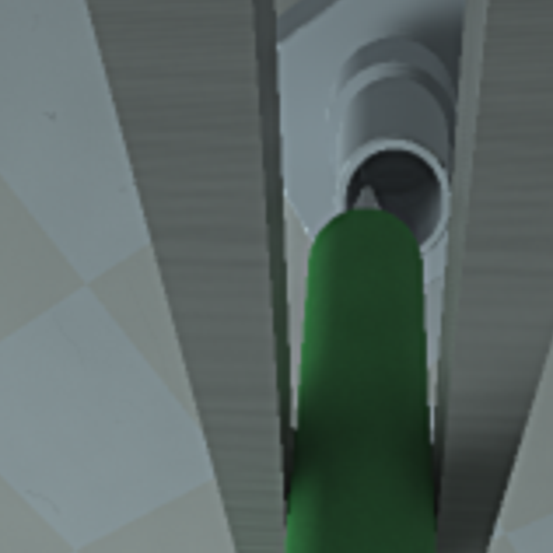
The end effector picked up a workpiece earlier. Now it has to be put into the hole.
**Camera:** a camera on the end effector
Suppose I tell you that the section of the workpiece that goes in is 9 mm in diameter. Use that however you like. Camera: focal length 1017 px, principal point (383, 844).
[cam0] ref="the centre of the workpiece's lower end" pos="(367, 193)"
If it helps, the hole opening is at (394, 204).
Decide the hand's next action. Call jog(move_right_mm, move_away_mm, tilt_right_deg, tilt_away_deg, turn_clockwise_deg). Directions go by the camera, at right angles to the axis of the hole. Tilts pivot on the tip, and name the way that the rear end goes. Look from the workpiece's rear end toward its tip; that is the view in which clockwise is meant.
jog(4.1, 4.6, 0, 0, 0)
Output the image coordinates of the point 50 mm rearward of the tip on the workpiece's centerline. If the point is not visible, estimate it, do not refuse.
(363, 386)
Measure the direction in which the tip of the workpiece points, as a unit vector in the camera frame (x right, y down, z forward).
[0.00, -0.82, 0.57]
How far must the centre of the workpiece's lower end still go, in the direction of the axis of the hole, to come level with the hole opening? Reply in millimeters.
7 mm
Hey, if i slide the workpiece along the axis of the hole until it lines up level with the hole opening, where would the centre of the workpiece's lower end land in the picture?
(367, 171)
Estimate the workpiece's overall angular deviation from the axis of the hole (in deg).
0°
